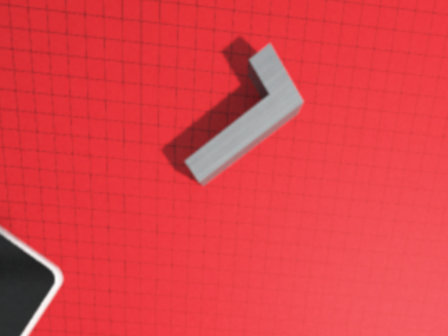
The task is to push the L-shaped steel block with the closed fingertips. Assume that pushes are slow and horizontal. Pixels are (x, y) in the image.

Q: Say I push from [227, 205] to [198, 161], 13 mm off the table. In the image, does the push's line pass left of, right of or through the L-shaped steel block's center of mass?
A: Left of it

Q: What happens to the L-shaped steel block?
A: It slides, and turns clockwise by about 20° (seen from above).
